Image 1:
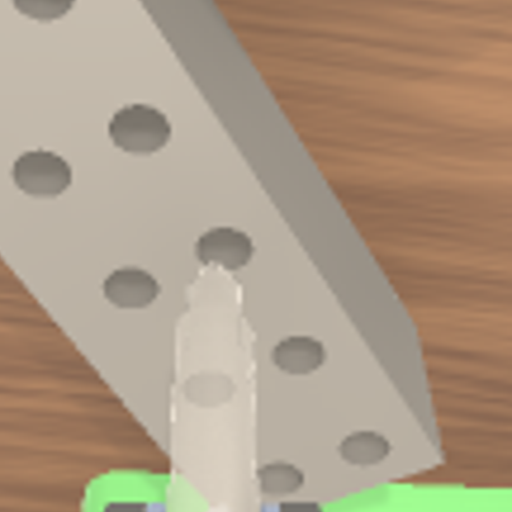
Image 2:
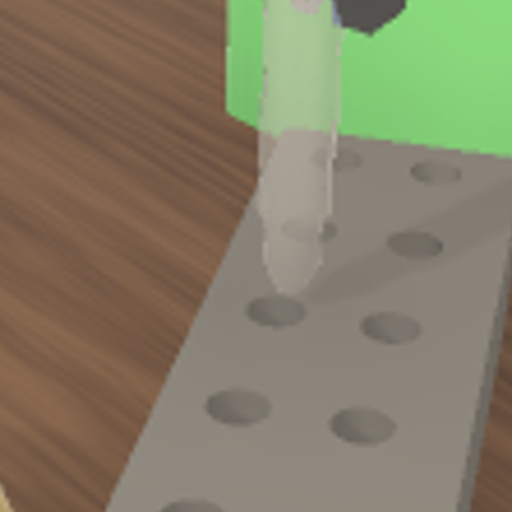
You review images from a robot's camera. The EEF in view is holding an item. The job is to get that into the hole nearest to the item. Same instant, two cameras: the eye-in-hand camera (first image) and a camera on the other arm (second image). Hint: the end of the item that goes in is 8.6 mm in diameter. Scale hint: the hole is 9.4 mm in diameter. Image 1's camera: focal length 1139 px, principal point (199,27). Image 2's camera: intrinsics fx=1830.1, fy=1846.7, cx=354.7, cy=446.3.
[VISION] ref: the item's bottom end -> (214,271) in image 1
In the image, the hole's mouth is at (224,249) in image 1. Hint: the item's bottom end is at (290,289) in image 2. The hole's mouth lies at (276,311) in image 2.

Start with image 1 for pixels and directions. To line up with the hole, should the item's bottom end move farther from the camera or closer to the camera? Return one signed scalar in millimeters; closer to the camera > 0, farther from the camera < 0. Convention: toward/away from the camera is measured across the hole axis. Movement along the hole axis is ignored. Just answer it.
1
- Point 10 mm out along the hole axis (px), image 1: (224,292)
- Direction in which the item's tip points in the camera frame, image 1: [0.01, -0.50, 0.86]
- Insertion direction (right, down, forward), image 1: [0.01, -0.50, 0.86]
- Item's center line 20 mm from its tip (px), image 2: (296,170)
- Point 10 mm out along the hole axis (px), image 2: (279,254)
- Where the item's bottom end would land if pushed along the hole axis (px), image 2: (288,312)
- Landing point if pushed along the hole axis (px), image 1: (214,254)
